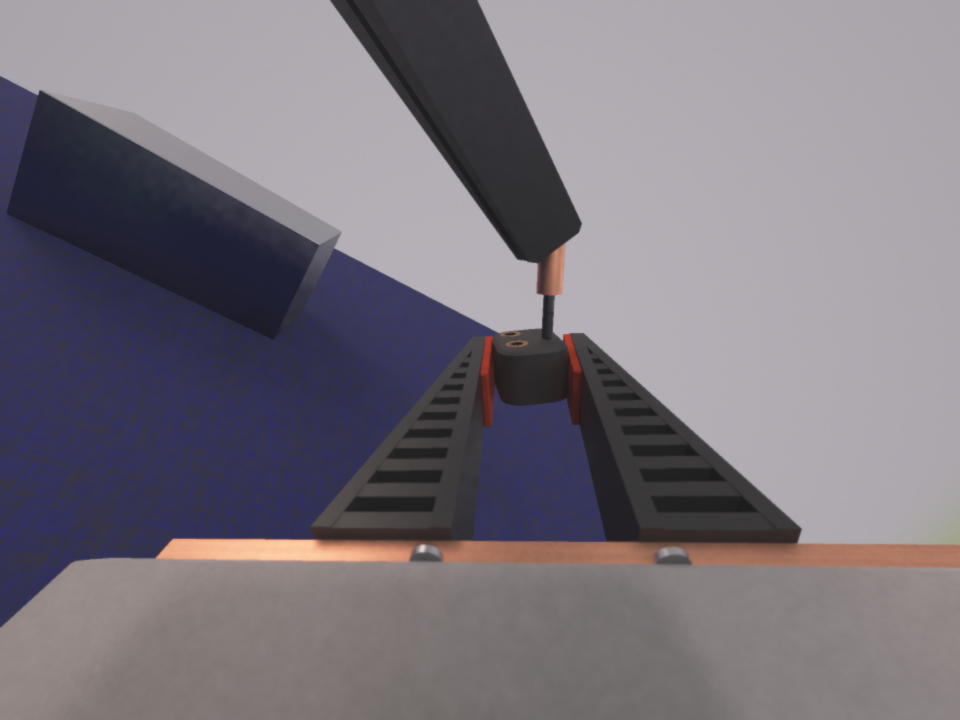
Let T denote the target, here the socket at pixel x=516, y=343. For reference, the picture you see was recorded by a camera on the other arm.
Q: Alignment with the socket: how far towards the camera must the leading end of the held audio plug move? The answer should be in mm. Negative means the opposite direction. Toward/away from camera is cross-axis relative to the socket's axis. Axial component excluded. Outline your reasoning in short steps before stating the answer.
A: Tip at (546, 338), socket at (516, 343)
Gap along the axis ≈ 0.3 mm
Pushed straight in, it lands at (546, 339)
Its miss has a component of 3.1 px farther from the camera
Scale that way ≈ 0.84 px/mm
Offset = 3.1 / 0.84 = 3.7 mm
So: 3.7
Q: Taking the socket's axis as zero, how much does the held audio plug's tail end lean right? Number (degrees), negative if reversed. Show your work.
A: Tip at (546, 338)
20 mm back along its center line: (550, 273)
If it were straight, that would be at (544, 273)
The difference has a component of 5.9 px right
At about 3.39 px/mm, that's 5.9 / 3.39 = 1.7 mm
Its tail end leans asin(1.7 / 20) = 5° that way, so its tip points left
So: 5
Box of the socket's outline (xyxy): [510, 342, 523, 345]
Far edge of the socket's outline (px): (517, 342)
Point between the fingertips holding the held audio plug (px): (550, 247)
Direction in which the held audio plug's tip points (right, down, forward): [-0.01, 0.96, 0.28]
